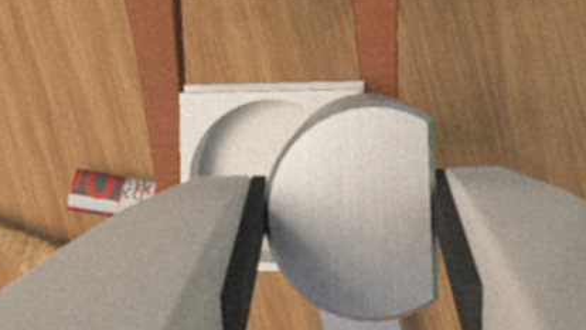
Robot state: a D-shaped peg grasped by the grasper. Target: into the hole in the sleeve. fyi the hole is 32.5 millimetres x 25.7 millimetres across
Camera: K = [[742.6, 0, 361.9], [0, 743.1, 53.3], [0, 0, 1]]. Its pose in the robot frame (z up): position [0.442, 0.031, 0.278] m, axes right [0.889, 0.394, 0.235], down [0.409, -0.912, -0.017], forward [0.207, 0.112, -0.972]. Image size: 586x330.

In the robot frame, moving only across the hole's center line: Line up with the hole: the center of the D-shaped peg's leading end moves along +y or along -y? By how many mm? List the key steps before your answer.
Move right ≈ -18.8 mm, along [0.89, 0.40, 0.21]
Move down in the image ≈ 1.7 mm, along [0.40, -0.91, 0.01]
y: -18.8 × 0.4 + 1.7 × -0.91 = -9.1 mm
Final answer: -y, 9.1 mm
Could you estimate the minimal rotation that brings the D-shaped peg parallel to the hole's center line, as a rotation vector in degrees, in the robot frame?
[0, 0, 0]
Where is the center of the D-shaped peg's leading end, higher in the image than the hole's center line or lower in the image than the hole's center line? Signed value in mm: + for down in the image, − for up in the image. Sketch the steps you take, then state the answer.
Leading end at (365, 174), hole at (270, 180)
Gap along the axis ≈ 4.1 mm
Pushed straight in, it lands at (365, 171)
Its miss has a component of 8.6 px up in the image
Scale that way ≈ 5.05 px/mm
Offset = 8.6 / 5.05 = 1.7 mm
Final answer: -1.7
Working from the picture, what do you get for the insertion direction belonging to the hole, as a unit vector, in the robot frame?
[0.20, 0.08, -0.98]
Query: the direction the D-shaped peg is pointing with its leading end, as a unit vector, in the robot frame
[0.20, 0.08, -0.98]
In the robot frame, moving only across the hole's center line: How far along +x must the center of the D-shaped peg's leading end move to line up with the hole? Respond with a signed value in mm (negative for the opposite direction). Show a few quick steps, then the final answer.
Move right ≈ -18.8 mm, along [0.89, 0.40, 0.21]
Move down in the image ≈ 1.7 mm, along [0.40, -0.91, 0.01]
x: -18.8 × 0.89 + 1.7 × 0.4 = -16.1 mm
Final answer: -16.1
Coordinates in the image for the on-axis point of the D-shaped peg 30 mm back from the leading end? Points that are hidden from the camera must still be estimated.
(371, 201)
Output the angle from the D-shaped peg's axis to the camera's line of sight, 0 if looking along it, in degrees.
8°
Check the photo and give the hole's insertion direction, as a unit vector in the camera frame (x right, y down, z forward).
[-0.02, 0.02, 1.00]
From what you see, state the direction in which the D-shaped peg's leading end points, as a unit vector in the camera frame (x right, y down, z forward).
[-0.02, 0.02, 1.00]
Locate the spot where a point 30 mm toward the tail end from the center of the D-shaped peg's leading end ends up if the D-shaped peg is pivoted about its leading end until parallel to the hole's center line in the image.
(371, 201)
